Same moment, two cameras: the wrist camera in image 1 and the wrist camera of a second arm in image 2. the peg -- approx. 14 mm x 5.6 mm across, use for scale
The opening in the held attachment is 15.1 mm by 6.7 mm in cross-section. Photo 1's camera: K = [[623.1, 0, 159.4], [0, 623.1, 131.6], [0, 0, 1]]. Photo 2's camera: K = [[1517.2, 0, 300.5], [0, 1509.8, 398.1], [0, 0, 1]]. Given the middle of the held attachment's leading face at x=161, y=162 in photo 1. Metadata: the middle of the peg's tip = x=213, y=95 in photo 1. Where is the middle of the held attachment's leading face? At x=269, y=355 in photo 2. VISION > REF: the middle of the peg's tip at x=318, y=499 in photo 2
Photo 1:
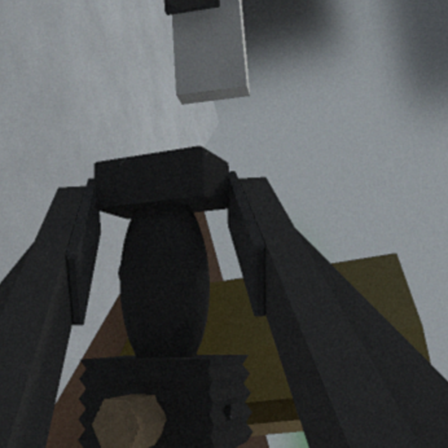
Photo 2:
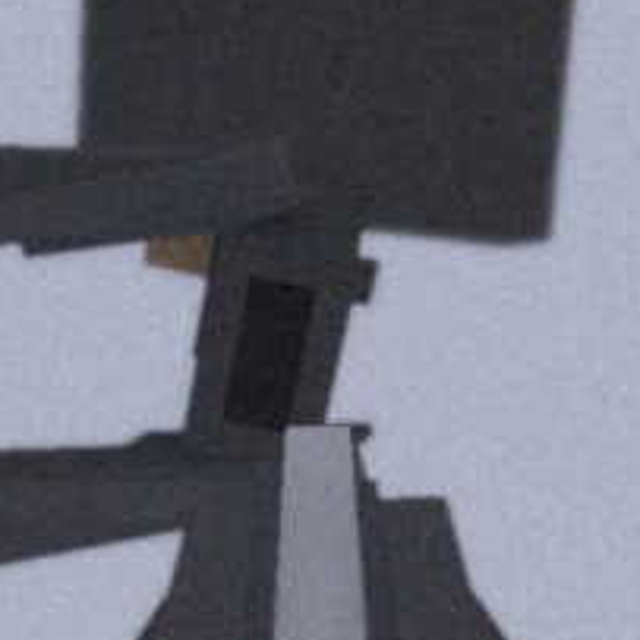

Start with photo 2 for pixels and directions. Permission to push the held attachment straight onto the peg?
No. Twist the held attachment 12.7 degrees clockwise, as seen from its tail end. Shift the held attachment 5 mm right and 10 mm away from the camera. Then guide it straight on.
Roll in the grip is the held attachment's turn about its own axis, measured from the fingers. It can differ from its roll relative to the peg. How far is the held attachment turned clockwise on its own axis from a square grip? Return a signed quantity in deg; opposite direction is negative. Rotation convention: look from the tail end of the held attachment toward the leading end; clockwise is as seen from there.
-25.9
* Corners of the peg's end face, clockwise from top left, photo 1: x=175, y=95, x=246, y=85, x=250, y=96, x=182, y=104
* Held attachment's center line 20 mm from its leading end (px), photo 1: x=163, y=270
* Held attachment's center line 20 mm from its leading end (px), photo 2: x=275, y=307
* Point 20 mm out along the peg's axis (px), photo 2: x=318, y=434
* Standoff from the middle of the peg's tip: 14 mm
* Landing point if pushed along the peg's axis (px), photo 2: x=264, y=394
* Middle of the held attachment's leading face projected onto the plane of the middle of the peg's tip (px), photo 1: x=158, y=93
